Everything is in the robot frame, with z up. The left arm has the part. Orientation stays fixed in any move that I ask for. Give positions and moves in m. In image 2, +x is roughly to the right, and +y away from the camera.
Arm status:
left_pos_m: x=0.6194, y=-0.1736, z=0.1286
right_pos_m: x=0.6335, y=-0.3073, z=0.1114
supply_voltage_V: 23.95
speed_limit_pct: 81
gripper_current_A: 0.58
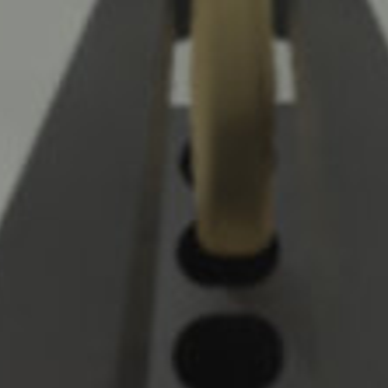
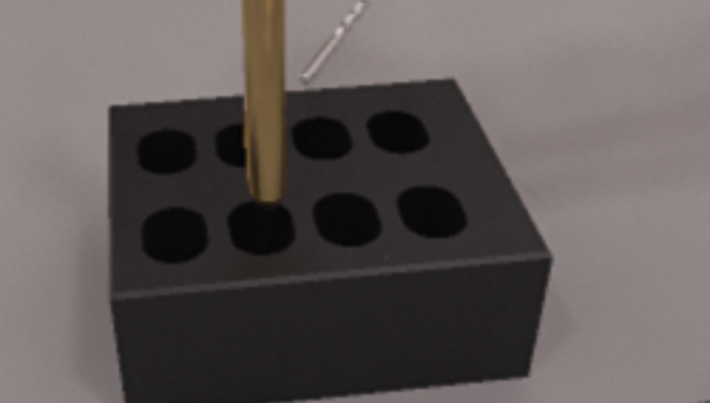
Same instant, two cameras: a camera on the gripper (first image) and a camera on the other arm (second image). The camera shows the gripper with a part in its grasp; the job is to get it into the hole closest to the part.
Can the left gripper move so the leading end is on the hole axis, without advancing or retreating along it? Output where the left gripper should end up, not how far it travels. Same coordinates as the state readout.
x=0.6180, y=-0.1757, z=0.1286
